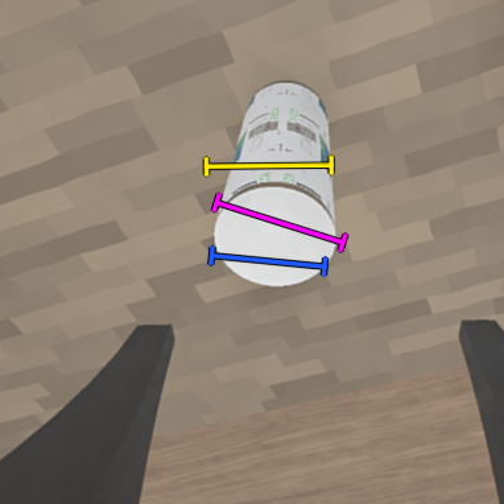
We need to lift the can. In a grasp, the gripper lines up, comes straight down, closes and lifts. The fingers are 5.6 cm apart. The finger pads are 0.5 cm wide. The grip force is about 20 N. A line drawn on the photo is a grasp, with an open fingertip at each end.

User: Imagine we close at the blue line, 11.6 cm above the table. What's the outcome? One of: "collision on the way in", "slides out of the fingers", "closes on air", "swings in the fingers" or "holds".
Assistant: slides out of the fingers
